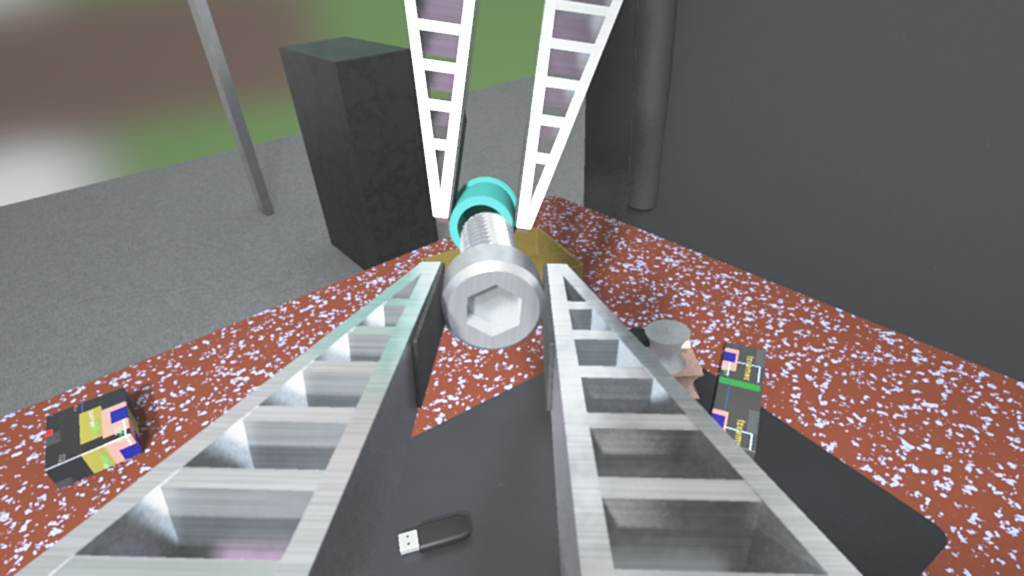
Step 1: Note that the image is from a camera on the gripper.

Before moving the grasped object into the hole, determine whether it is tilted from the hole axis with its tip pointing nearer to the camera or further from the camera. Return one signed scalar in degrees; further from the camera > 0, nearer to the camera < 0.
-6

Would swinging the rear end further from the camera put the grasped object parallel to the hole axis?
No

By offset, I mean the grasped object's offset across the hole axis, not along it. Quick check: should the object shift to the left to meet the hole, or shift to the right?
It should shift to the left.

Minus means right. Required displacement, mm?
2.3 mm

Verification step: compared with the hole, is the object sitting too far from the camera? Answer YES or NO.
NO

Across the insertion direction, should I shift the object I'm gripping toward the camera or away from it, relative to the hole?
I should shift it away from the camera.

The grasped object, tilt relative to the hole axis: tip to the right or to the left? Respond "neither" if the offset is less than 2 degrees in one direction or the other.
Left

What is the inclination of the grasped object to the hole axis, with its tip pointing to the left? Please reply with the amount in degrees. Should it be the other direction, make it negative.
7
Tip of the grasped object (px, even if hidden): (487, 235)
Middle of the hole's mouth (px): (481, 228)
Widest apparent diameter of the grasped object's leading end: 48 px
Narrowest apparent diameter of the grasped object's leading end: 44 px
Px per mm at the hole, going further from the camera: 2.8
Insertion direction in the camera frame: [0.02, -0.40, 0.92]
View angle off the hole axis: 18 degrees
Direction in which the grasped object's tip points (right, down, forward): [-0.08, -0.51, 0.86]
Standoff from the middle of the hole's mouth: 22.8 mm
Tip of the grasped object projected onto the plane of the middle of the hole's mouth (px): (491, 215)
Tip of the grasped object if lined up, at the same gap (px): (475, 250)
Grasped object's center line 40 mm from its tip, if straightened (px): (476, 288)
